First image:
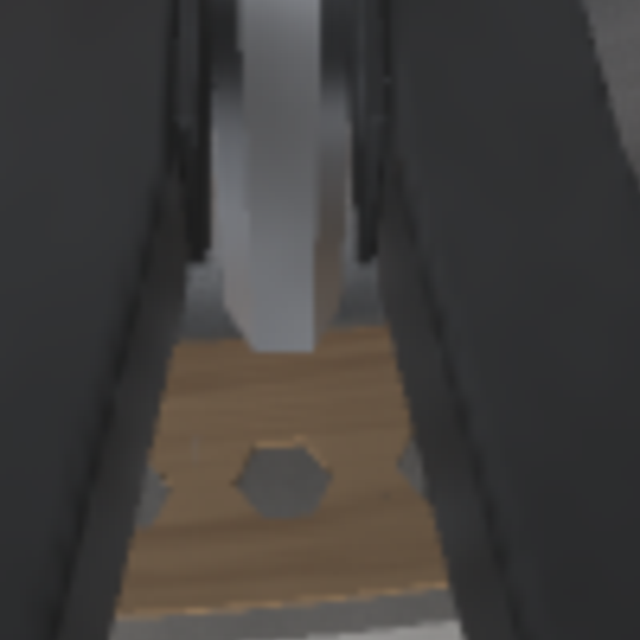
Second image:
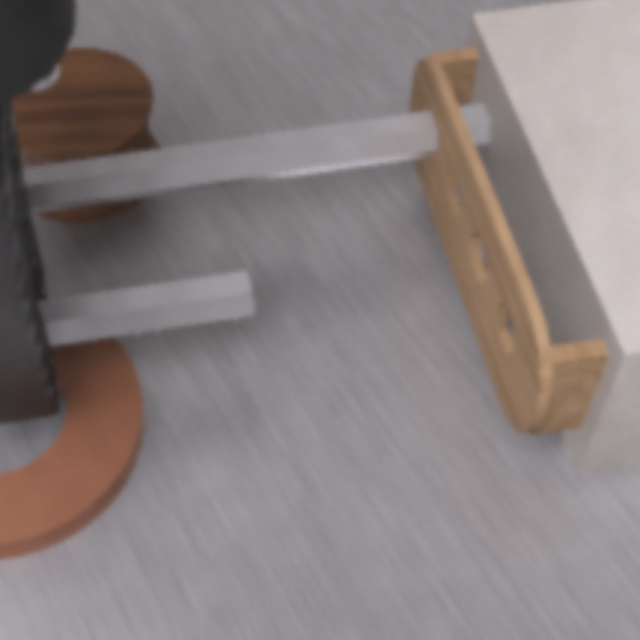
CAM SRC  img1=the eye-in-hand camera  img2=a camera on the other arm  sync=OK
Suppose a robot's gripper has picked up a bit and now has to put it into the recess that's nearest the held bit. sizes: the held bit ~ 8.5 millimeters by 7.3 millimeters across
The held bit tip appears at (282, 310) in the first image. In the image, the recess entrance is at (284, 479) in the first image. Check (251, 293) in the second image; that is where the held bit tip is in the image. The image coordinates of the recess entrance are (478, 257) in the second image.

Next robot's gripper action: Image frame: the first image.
Turn the bit 6 degrees anticlockwise, as seen from its back end. Move the bit 0.6 mm nearer to the camera. Then guide it straight in.
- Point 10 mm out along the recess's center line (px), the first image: (283, 443)
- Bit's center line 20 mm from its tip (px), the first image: (281, 187)
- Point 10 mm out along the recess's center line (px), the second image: (419, 266)
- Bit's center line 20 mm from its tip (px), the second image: (130, 311)
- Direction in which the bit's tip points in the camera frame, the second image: [0.99, -0.15, 0.06]
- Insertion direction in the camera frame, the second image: [0.99, -0.15, 0.06]
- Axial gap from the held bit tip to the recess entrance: 38.2 mm
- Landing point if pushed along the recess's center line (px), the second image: (477, 259)
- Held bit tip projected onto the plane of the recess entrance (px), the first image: (284, 473)
